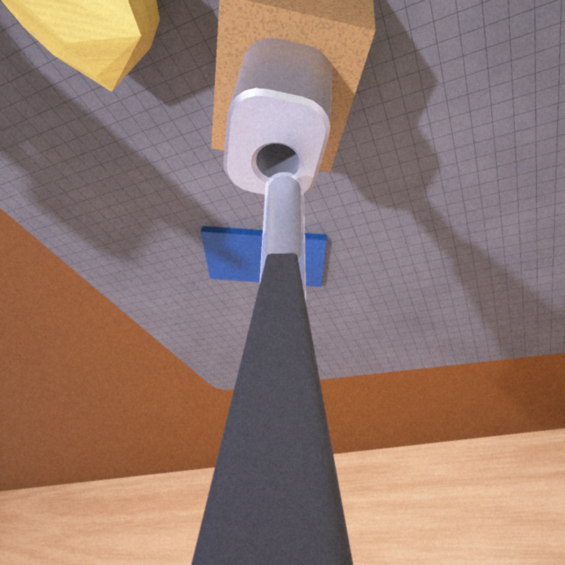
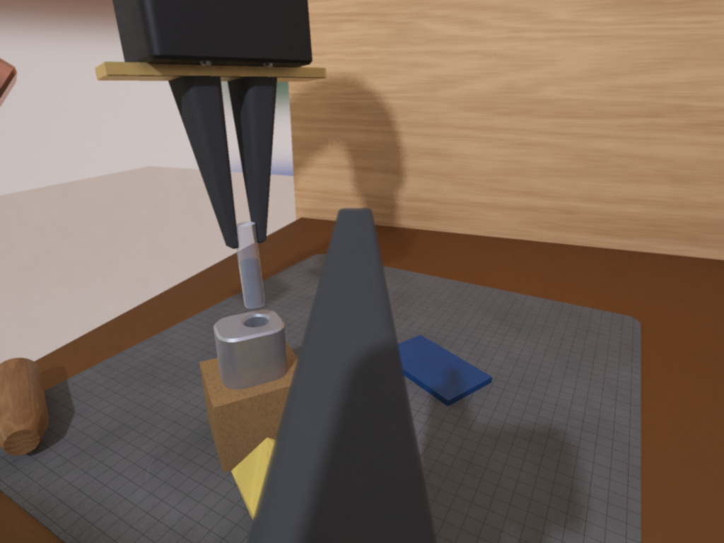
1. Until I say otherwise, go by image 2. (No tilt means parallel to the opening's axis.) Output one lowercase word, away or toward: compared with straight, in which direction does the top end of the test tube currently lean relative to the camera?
away

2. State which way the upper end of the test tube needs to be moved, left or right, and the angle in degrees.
Right, 2.1 degrees

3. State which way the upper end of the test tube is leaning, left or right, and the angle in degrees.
Left, 2.1 degrees

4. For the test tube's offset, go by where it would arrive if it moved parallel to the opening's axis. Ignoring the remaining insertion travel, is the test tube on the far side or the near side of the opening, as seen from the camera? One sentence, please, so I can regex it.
It is on the far side.

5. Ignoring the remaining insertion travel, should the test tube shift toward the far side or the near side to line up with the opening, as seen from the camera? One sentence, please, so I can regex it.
It should shift toward the near side.

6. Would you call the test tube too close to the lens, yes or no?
No
